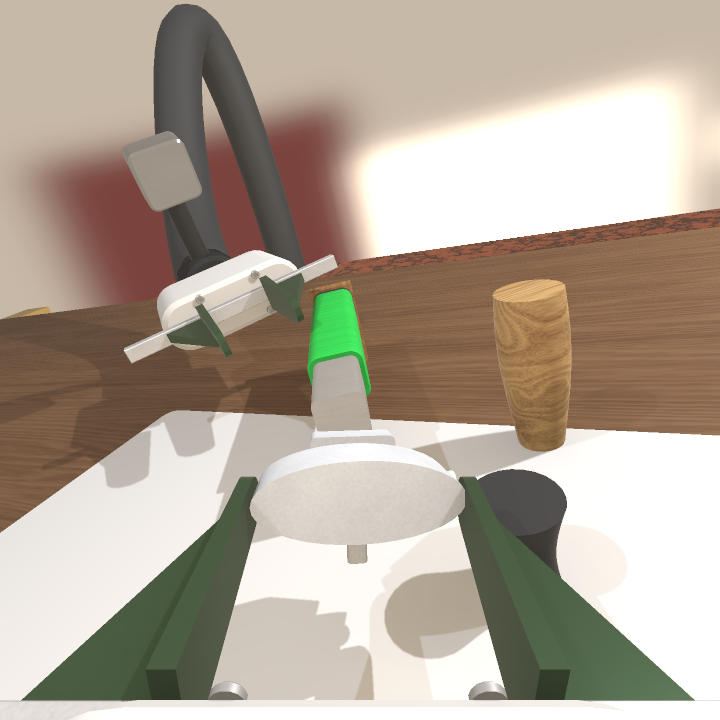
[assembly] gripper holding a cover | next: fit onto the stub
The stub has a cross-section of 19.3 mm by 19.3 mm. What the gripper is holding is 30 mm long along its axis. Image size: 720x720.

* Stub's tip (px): (342, 419)
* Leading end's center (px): (350, 469)
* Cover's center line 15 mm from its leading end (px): (355, 484)
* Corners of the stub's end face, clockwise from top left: (308, 402), (362, 389), (373, 436), (322, 447)
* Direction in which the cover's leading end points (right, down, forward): [-0.10, -0.02, 1.00]
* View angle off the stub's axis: 29.4°
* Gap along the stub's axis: 29 mm
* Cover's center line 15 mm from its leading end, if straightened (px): (353, 502)
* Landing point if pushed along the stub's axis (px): (346, 421)

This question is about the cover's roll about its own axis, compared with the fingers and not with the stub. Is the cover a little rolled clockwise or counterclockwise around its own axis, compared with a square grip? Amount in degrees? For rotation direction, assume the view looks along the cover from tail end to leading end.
0.8° counterclockwise

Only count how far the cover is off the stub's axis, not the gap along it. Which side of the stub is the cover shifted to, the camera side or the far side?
The far side, 1 mm.

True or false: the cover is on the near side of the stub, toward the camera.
False

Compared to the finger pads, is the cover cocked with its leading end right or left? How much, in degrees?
5.5° left

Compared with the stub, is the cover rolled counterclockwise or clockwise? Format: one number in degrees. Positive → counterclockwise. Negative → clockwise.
-13.4

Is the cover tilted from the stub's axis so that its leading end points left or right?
Left

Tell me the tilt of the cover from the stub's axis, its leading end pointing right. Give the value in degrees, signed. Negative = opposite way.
-3.2

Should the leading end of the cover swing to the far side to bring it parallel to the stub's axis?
No
